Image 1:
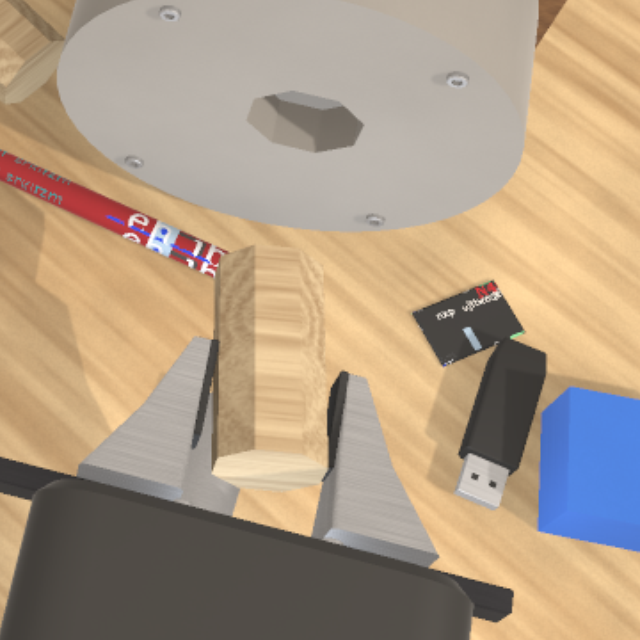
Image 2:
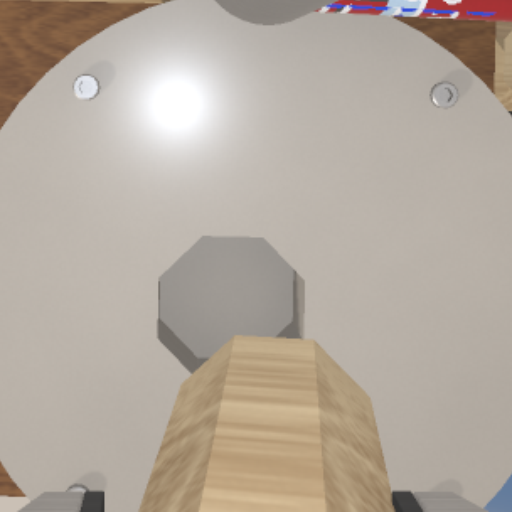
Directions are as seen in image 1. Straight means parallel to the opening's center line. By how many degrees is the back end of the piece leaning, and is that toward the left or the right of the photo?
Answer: 9.5°, toward the right.
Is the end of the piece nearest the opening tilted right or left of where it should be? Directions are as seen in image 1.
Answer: left
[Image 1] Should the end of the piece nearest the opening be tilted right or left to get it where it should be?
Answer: right
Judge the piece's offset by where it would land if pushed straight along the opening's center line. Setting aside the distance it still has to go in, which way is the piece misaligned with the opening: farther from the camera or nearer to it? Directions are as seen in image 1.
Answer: Nearer
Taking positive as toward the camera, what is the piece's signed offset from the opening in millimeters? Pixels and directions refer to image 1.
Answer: +3.2 mm
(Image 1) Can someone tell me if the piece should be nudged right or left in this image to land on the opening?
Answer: It should be nudged right.
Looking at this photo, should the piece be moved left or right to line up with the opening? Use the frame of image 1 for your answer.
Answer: It should be moved right.
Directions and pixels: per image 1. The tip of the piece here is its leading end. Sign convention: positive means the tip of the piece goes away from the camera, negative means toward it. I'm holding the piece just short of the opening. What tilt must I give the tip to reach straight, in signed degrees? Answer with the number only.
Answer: -3.6
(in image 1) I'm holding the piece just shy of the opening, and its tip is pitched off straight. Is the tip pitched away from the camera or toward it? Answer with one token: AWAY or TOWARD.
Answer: AWAY
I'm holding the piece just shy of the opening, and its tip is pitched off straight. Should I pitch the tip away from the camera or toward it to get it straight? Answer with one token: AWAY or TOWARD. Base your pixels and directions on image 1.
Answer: TOWARD
